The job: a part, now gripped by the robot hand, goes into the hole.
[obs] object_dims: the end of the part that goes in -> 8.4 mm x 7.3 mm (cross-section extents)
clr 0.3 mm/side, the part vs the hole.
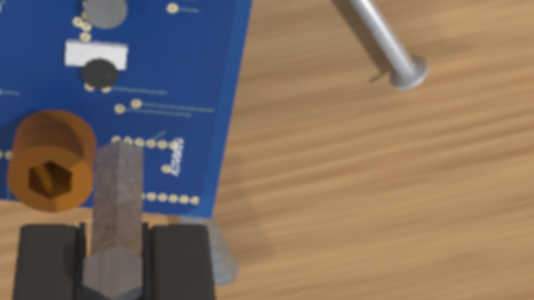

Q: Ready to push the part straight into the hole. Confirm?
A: No. Tilt the part's tail end 6° closer to the camera, pivoting on its leading end. Turn it 5° clockwise, as seen from its tail end. Shift the part 11.3 mm left and 15.0 mm farther from the camera. Then slide it straight in.

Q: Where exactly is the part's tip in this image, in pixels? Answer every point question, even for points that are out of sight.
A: (119, 156)

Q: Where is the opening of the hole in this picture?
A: (50, 180)

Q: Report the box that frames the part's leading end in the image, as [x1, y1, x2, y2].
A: [100, 141, 139, 172]

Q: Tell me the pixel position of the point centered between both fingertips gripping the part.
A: (114, 275)

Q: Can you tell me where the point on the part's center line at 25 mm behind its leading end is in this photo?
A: (115, 279)

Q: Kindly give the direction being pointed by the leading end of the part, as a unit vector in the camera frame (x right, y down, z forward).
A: [0.03, -0.68, 0.73]

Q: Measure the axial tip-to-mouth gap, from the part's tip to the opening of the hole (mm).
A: 10.5 mm

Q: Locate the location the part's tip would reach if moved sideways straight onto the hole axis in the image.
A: (44, 219)

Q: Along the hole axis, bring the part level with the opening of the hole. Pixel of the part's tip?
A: (122, 118)
